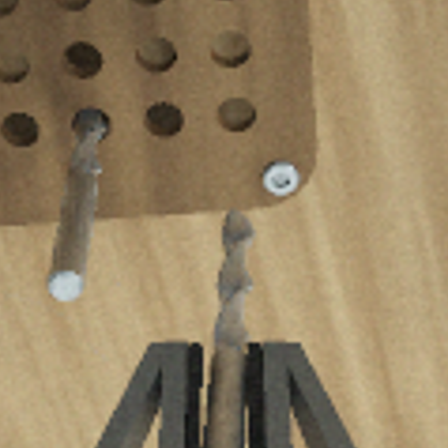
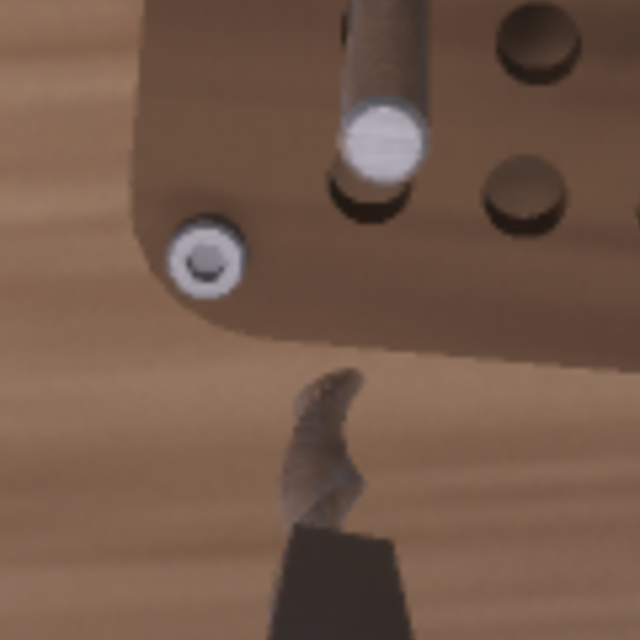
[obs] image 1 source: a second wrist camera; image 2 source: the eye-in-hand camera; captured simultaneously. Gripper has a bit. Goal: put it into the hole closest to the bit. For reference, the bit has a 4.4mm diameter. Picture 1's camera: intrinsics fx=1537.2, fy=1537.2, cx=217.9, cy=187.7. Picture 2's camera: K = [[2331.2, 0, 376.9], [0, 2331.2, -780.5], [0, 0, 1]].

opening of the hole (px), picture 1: (236, 114)
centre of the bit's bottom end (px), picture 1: (240, 220)
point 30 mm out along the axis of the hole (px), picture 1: (236, 232)
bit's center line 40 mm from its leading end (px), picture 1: (225, 425)
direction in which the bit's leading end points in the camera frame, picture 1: [0.05, -0.51, 0.86]
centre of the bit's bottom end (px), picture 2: (328, 393)
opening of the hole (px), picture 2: (370, 182)
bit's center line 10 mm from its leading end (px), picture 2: (322, 493)
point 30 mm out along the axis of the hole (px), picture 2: (356, 442)
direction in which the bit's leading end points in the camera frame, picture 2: [0.01, 0.00, 1.00]
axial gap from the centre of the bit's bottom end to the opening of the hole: 24.9 mm
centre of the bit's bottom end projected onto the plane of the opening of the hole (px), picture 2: (344, 186)
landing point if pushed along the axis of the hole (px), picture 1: (239, 125)
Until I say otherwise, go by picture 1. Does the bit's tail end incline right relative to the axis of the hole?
no
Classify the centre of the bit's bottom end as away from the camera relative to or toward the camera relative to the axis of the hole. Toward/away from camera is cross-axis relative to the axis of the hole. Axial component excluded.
away
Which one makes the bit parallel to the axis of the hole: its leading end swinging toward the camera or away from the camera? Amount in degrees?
0°
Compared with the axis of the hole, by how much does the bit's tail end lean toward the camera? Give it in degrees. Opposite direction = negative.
0
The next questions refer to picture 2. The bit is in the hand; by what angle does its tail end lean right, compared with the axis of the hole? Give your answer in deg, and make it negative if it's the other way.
1
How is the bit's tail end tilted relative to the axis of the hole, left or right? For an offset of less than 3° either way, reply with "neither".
neither
